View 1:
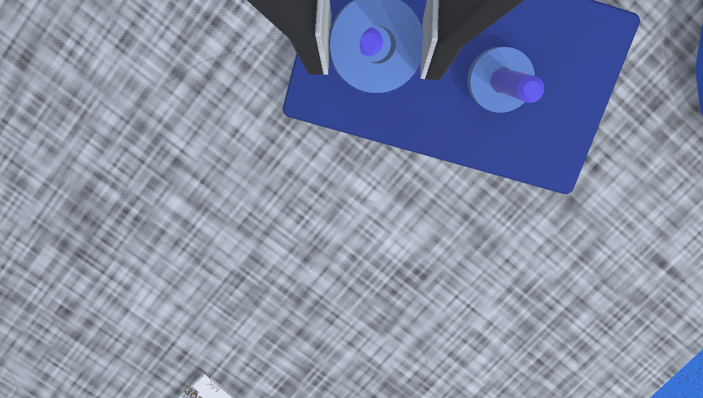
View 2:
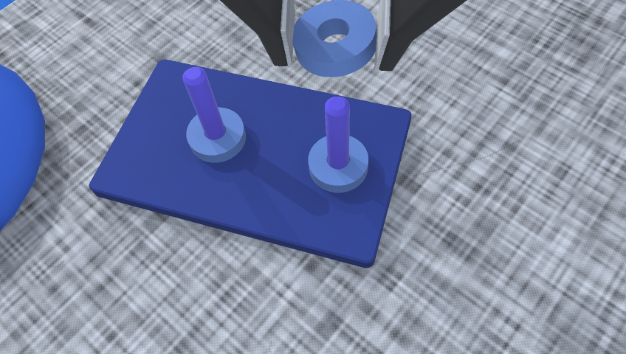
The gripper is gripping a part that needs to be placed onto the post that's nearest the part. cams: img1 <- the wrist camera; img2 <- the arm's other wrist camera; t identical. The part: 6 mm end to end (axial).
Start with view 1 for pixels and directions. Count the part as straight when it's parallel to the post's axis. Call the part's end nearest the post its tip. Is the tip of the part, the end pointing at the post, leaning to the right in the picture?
No

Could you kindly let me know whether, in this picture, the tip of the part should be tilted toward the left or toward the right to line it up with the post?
The tip should be tilted toward the right.
